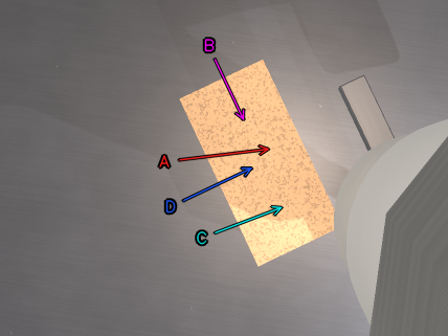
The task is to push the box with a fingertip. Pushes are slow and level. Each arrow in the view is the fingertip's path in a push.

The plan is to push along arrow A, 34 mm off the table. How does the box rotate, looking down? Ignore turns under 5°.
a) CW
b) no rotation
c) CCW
a
